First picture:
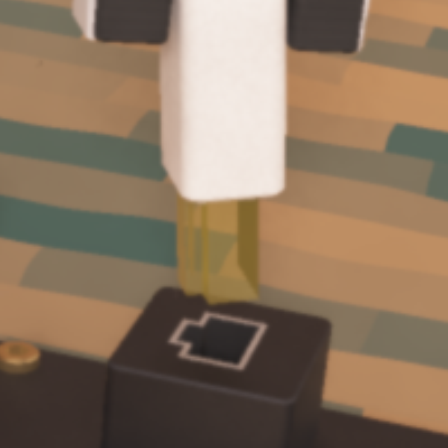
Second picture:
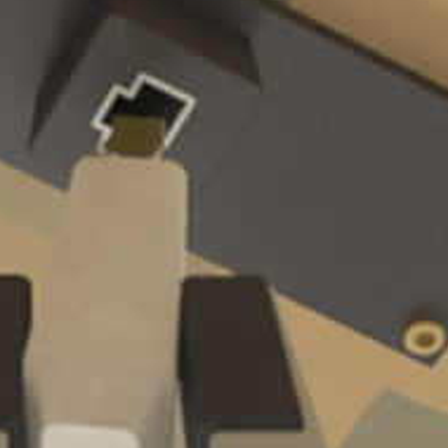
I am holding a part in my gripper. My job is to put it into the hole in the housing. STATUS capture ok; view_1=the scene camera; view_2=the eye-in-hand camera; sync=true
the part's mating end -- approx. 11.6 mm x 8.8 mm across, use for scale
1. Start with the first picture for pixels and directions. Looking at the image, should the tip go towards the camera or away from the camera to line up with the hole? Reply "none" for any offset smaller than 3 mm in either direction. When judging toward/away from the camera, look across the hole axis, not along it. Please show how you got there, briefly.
The first picture: tip at [223, 284], hole at [223, 340]
The second picture: tip at [139, 156], hole at [144, 124]
Let g be the gap along the axis, d the offset away from the first picture's camera, and s the offset to the right in the first picture
s ≈ -0.8 mm
In the first picture it looks 7.3 mm out along the axis: 0.89 g + 0.46 d = 7.3
In the second picture it looks 4.1 mm out along the axis: 0.48 g - 0.83 d + 0.28 s = 4.1
Solving: g = 8.4 mm, d = -0.4 mm
Final answer: none
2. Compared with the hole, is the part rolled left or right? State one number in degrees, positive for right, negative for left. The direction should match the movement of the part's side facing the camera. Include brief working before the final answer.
Across its tip, its midline runs from [190, 288] to [255, 281]
Matched to the hole, that would run from [190, 281] to [255, 288]
So it's rolled about 28° right
Final answer: 28
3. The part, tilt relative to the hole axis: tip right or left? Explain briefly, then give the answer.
Tip at [223, 284]
30 mm back along its center line: [221, 66]
If it were straight, that would be at [245, 69]
The difference has a component of 24.3 px left
At about 8.05 px/mm, that's 24.3 / 8.05 = 3.0 mm
Its back end leans asin(3.0 / 30) = 6° that way, so its tip points right
Final answer: Right
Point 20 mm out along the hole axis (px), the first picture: [238, 203]
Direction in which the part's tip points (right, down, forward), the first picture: [-0.03, 0.91, 0.42]
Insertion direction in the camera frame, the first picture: [-0.13, 0.89, 0.43]
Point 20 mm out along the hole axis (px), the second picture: [148, 205]
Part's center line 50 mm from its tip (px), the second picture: [98, 420]
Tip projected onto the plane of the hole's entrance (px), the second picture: [138, 125]
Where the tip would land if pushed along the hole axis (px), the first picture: [217, 341]
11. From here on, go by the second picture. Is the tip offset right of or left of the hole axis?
Left
